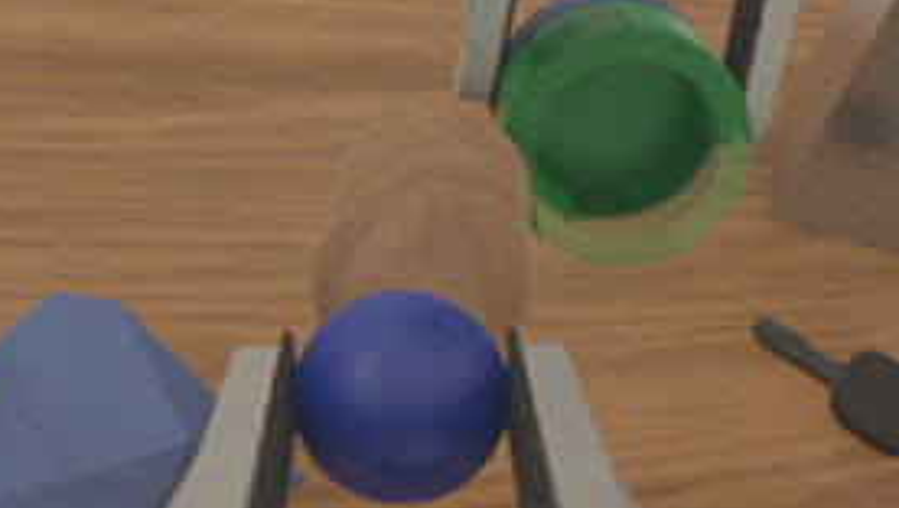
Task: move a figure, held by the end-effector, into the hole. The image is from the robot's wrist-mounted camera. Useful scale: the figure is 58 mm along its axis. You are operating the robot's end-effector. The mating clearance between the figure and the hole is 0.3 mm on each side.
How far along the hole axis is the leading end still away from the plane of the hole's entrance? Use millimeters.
2.3 mm
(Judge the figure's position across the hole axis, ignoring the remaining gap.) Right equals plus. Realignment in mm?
27.2 mm
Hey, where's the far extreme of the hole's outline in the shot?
(649, 235)
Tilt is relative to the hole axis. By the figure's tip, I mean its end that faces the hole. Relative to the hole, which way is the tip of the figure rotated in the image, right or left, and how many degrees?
Right, 8 degrees
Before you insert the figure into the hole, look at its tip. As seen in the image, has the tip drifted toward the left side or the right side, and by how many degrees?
The right side, 8 degrees
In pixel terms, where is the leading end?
(434, 187)
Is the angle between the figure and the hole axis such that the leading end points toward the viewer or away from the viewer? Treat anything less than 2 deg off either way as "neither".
toward
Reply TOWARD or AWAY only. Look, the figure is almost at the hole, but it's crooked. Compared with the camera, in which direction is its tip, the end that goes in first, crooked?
TOWARD
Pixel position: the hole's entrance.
(628, 151)
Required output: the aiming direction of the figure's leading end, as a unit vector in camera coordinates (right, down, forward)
[0.07, -0.35, 0.93]
